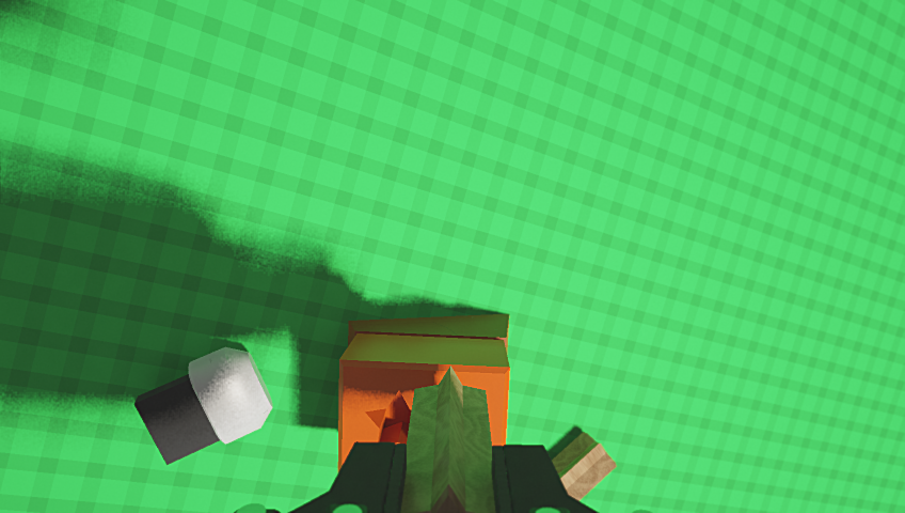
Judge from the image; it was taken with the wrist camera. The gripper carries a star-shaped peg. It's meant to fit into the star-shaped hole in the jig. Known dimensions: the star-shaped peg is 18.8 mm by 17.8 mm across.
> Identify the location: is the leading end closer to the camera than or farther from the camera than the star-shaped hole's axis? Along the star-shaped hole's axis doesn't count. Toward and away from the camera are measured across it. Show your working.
Leading end at x=450, y=398, star-shaped hole at x=398, y=424
Gap along the axis ≈ 13.9 mm
Pushed straight in, it lands at x=451, y=380
Its miss has a component of 52.5 px closer to the camera
Scale that way ≈ 3.29 px/mm
Offset = 52.5 / 3.29 = 16.0 mm
So: Closer
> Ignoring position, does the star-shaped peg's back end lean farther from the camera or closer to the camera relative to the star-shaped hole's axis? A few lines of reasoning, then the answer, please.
Leading end at x=450, y=398
30 mm back along its center line: x=449, y=463
If it were straight, that would be at x=446, y=451
The difference has a component of 11.6 px farther from the camera
At about 4.38 px/mm, that's 11.6 / 4.38 = 2.6 mm
Its back end leans asin(2.6 / 30) = 5° that way, so its leading end points closer to the camera
So: Farther
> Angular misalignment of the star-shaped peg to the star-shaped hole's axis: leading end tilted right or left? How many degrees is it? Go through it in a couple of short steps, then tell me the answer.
Leading end at x=450, y=398
30 mm back along its center line: x=449, y=463
If it were straight, that would be at x=446, y=451
The difference has a component of 5.0 px right
At about 4.64 px/mm, that's 5.0 / 4.64 = 1.1 mm
Its back end leans asin(1.1 / 30) = 2° that way, so its leading end points left
So: Left, 2°
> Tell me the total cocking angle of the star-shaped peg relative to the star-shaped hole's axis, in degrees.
5°
